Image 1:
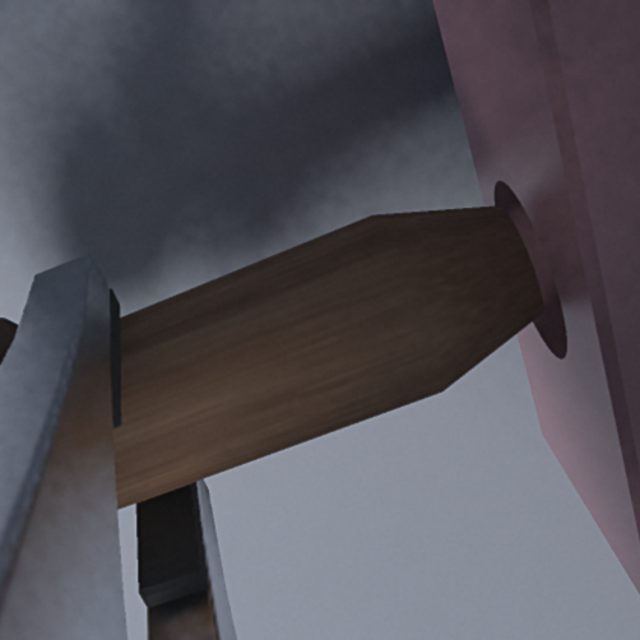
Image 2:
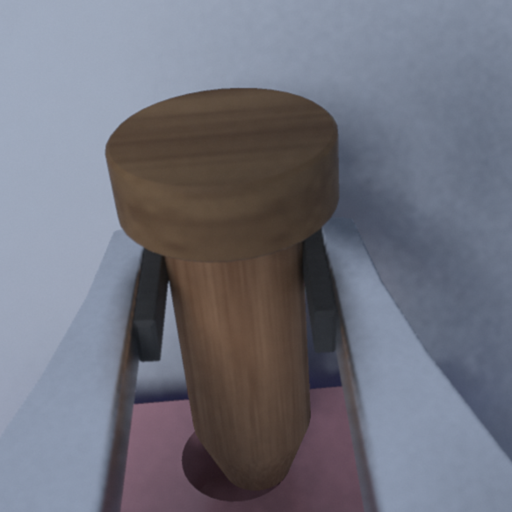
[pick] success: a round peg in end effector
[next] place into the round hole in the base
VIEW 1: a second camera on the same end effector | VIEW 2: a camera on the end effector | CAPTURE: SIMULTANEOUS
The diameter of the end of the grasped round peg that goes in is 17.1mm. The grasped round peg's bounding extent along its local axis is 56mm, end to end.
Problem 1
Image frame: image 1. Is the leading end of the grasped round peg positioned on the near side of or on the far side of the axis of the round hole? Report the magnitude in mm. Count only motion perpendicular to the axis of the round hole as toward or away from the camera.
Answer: near side, 3.9 mm
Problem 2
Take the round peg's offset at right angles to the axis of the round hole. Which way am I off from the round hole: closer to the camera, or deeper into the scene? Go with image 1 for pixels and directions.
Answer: Closer to the camera.
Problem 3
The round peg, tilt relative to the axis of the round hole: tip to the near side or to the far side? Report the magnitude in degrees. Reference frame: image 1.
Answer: near side, 1°
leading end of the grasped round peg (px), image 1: [519, 260]
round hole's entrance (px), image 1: [529, 270]
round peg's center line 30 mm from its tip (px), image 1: [205, 381]
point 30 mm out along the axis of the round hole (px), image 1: [221, 377]
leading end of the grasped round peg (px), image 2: [256, 462]
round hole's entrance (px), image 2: [236, 455]
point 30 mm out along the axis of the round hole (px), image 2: [225, 303]
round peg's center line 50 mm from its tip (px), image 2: [225, 174]
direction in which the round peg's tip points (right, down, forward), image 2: [0.08, 0.84, 0.54]
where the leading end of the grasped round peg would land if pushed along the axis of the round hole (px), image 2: [257, 467]
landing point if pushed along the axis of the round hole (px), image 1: [533, 255]
